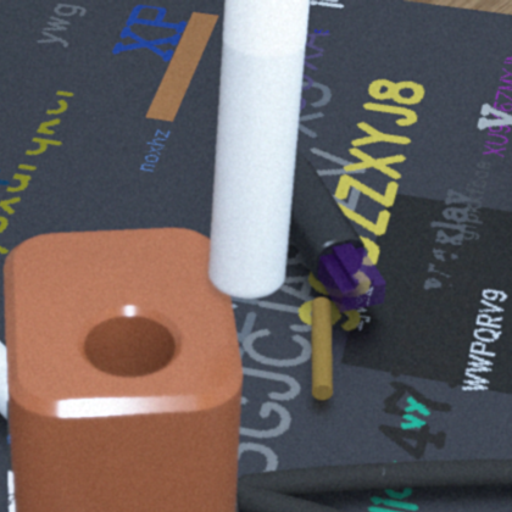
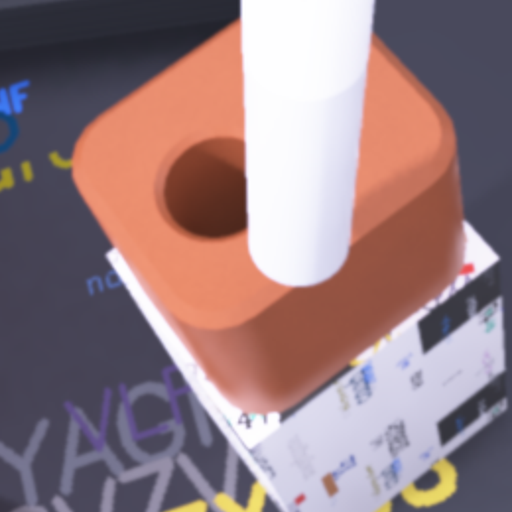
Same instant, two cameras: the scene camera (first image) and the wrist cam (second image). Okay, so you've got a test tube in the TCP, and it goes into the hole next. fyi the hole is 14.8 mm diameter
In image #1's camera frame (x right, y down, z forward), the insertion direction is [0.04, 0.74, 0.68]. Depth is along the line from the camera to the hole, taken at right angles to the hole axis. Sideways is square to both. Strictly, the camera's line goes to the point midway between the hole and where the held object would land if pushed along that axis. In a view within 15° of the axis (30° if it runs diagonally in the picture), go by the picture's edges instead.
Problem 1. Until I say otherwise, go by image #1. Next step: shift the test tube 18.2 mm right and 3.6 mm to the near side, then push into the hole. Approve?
Not yet. That move goes the wrong way. Tilt the test tube's tail end 9 deg to the near side, pivoting on its bottom. Shift the test tube 18.2 mm left and 3.6 mm to the near side. Then slide it straight in.
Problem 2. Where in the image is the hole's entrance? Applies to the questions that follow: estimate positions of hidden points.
x=129, y=340
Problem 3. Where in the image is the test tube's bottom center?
x=246, y=280
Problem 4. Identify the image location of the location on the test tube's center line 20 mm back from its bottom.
x=254, y=167
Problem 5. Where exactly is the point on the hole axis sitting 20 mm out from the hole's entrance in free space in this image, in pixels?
x=129, y=244
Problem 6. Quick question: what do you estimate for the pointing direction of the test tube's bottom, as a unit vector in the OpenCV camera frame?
[0.00, 0.84, 0.55]
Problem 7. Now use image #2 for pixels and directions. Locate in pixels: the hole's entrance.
x=217, y=182
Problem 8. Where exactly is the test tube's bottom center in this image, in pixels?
x=299, y=244
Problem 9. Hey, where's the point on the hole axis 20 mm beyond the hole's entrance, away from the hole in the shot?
x=185, y=109
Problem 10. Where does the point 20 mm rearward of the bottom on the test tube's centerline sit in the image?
x=302, y=159
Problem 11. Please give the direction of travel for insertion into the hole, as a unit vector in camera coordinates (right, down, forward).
[0.14, 0.47, 0.87]
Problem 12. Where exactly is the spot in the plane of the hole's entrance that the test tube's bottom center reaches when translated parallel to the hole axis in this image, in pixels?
x=310, y=277
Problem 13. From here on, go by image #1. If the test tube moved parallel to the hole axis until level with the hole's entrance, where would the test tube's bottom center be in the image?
x=243, y=328
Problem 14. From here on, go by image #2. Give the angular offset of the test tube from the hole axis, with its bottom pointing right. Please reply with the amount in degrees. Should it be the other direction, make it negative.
-10
